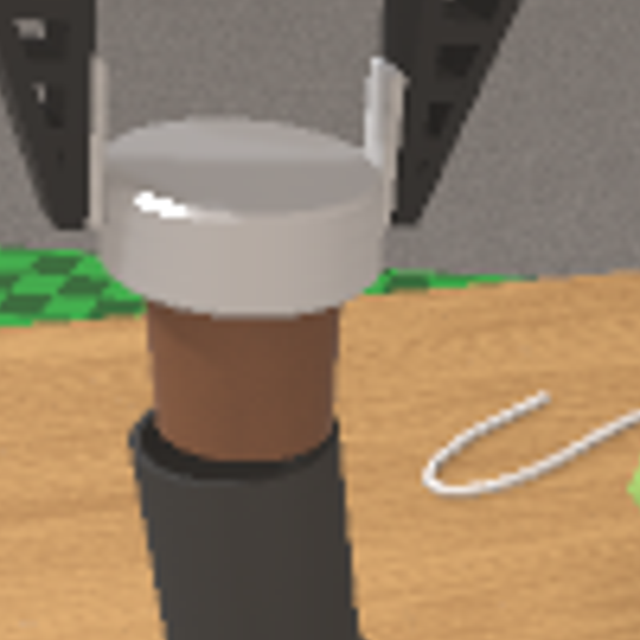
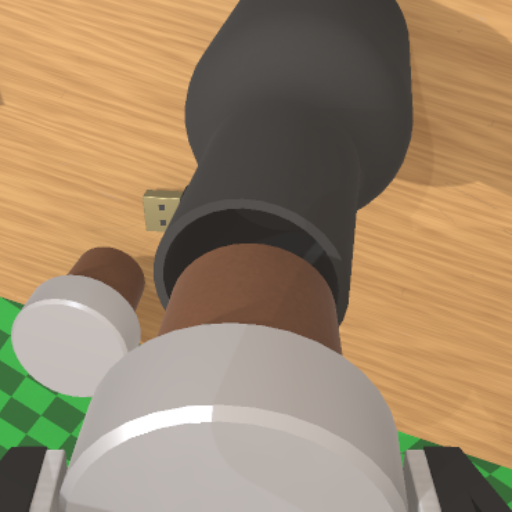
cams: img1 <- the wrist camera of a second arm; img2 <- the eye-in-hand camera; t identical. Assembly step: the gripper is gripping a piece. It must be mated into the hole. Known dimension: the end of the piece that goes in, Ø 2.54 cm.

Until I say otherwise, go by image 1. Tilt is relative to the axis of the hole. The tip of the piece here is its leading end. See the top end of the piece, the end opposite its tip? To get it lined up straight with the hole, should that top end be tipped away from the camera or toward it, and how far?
Toward the camera, 2 degrees.
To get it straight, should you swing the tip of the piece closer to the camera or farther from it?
farther
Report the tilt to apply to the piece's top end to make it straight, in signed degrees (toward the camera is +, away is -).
+2°
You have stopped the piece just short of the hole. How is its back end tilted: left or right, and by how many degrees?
Right, 6°
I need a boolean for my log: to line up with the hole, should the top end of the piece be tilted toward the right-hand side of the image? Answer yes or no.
no
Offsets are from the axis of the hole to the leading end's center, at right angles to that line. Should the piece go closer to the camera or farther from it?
Farther
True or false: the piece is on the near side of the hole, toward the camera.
True
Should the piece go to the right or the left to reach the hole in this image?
The left
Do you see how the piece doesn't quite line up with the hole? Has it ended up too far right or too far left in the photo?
It's ended up too far right.
